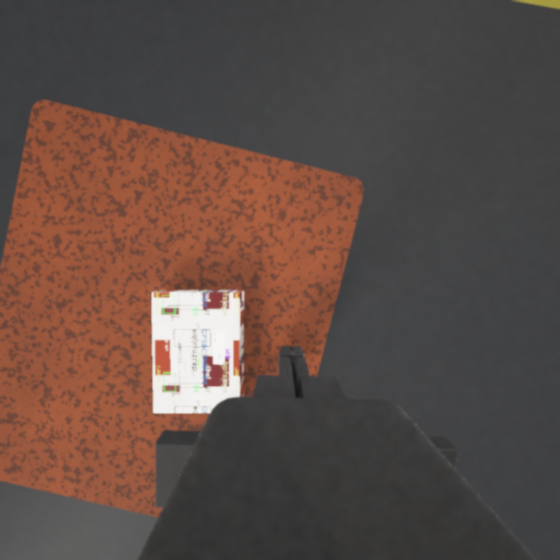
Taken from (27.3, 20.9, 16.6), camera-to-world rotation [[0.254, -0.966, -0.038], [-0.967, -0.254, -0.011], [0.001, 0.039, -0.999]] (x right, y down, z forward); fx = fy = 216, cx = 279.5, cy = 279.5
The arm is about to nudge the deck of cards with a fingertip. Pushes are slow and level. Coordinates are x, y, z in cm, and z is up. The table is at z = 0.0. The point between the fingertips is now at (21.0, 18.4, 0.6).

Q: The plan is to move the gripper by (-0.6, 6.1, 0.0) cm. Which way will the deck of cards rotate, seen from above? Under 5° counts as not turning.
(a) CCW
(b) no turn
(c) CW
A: b

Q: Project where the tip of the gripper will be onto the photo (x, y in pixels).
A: (209, 347)

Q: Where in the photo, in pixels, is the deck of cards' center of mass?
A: (200, 349)
